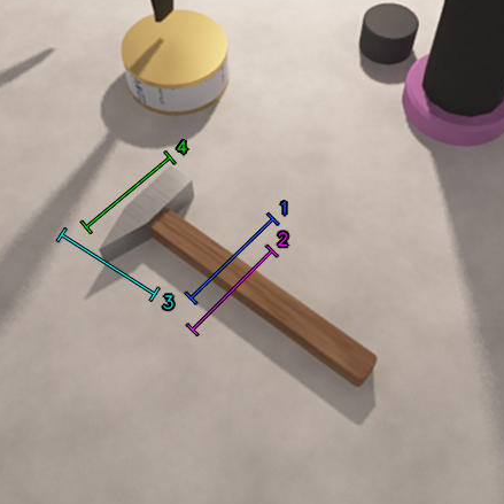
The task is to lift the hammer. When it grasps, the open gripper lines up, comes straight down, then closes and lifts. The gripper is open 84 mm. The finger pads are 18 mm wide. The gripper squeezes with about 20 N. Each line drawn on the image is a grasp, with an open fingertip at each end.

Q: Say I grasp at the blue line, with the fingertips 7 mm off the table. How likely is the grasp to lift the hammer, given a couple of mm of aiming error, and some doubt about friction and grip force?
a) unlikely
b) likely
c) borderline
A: b
